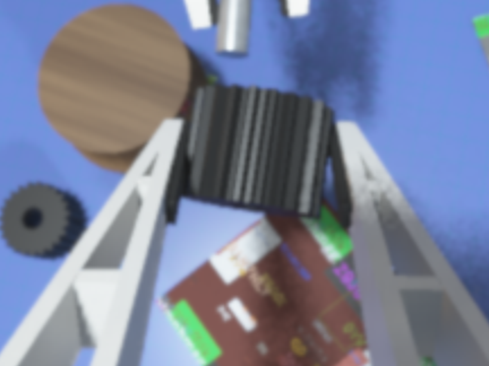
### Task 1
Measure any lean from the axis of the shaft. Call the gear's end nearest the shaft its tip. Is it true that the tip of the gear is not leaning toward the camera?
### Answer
Yes
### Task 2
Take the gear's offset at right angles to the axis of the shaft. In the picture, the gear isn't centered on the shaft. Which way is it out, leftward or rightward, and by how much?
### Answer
Rightward, 7 mm
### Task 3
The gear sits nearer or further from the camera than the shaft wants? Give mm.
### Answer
Nearer, 5 mm.
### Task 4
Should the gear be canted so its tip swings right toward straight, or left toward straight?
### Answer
Left
